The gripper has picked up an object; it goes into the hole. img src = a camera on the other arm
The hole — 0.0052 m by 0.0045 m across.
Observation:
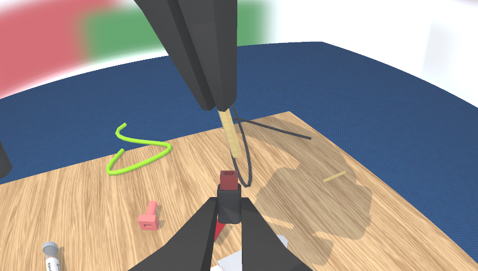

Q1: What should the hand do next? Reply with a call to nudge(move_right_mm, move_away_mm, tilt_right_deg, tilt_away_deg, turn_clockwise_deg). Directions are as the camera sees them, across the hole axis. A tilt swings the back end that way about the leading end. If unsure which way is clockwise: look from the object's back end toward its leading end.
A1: nudge(-3.5, 1.1, 14, 21, -12)
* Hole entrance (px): [229, 173]
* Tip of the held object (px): [237, 155]
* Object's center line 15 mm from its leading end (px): [228, 125]
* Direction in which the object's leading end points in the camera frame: [0.23, 0.81, 0.54]
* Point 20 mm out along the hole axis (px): [228, 128]
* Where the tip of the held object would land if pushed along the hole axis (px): [237, 174]
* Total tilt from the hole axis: 25°
